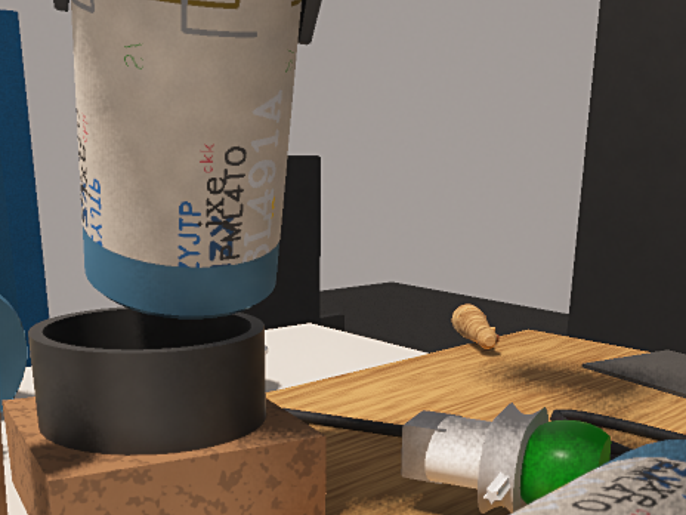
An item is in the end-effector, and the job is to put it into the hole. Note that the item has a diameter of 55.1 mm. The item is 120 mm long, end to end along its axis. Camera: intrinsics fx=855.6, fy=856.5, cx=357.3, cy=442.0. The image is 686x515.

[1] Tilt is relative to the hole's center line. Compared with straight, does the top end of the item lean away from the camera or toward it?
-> toward
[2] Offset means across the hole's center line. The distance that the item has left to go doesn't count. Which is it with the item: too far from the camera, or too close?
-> Too far from the camera, 6.1 mm.
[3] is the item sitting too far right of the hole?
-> yes
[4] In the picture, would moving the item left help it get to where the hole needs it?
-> Yes
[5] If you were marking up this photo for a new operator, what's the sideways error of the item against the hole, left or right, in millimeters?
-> Right, 10.2 mm
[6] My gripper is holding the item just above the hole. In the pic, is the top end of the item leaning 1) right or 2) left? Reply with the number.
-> 1
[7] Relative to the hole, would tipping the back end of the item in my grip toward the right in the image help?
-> No
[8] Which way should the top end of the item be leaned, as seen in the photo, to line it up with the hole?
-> Left
